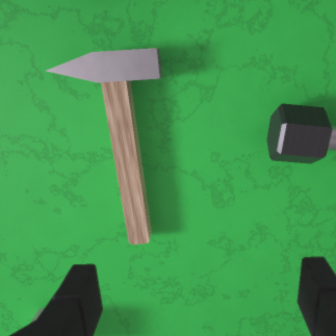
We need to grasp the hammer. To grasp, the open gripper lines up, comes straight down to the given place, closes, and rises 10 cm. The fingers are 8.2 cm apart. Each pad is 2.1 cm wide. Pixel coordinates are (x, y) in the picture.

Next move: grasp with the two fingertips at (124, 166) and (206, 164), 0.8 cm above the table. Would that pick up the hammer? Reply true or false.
false
